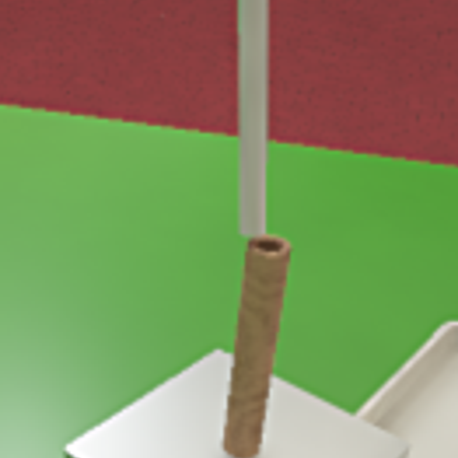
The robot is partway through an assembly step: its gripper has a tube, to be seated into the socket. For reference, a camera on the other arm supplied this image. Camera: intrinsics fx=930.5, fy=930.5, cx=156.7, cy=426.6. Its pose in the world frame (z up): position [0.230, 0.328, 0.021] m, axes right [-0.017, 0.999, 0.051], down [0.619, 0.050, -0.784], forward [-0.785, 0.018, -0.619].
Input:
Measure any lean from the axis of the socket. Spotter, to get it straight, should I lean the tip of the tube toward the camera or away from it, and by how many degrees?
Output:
Away from the camera, 11.0°

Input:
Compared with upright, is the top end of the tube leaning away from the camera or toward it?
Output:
away

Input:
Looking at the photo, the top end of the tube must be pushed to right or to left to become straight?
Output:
right

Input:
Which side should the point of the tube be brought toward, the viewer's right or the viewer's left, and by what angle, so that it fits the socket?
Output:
The viewer's left, 7.1°

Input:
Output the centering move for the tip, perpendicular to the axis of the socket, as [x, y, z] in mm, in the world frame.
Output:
[0.9, 4.0, 0.0]

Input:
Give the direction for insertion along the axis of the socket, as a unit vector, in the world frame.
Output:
[0.00, 0.00, -1.00]

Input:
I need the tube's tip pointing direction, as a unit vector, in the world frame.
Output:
[0.20, 0.10, -0.97]

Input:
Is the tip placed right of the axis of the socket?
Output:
no

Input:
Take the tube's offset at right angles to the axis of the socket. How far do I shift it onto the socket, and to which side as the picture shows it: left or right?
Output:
4 mm to the right

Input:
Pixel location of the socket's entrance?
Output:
(269, 244)

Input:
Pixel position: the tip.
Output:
(252, 232)

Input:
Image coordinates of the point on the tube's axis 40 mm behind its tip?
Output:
(252, 47)

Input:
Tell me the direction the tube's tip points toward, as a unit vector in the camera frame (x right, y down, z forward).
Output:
[0.05, 0.89, 0.45]

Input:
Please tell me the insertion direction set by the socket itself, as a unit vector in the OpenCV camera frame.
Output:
[-0.05, 0.78, 0.62]

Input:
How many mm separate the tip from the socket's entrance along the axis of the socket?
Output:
2 mm
